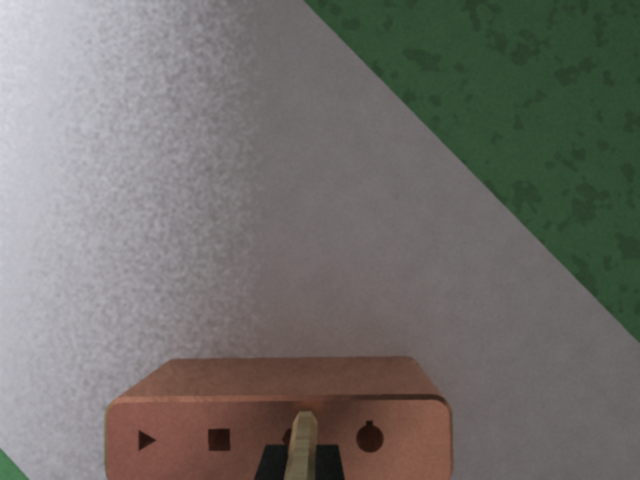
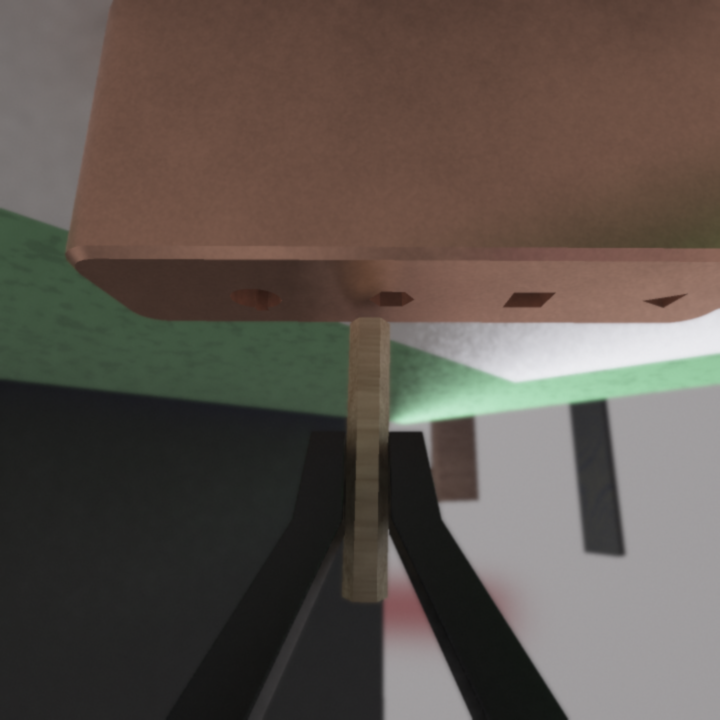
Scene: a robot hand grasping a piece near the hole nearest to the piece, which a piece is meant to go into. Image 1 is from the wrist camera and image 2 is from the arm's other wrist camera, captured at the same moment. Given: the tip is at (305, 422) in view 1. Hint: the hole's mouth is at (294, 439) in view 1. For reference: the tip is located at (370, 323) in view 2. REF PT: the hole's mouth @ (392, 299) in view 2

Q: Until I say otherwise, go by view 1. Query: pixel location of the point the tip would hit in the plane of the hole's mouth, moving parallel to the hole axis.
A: (305, 419)
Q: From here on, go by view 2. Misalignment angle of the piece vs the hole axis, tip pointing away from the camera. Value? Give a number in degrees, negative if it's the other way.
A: 0
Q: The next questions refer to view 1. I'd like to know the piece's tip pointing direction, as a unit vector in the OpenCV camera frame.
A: [0.01, 0.01, 1.00]
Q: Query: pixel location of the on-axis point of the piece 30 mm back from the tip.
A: (300, 470)
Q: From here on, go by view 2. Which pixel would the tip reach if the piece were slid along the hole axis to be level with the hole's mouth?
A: (370, 312)
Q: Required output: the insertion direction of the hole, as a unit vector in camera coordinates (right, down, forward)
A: [0.01, -0.97, 0.24]
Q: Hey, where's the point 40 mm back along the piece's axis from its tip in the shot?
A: (365, 538)
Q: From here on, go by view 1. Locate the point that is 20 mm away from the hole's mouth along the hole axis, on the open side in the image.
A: (288, 471)
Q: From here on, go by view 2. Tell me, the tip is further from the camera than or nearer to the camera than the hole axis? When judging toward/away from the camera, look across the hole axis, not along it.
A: further
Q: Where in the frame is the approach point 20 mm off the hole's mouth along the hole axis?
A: (392, 407)
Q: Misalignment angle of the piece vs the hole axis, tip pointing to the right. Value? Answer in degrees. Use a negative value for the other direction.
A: 1
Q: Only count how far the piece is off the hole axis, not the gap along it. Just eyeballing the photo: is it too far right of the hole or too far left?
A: It's too far left.
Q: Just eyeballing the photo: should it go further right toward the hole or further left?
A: It should go further right.
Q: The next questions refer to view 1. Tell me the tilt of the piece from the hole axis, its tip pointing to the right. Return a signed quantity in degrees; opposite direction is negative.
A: -1
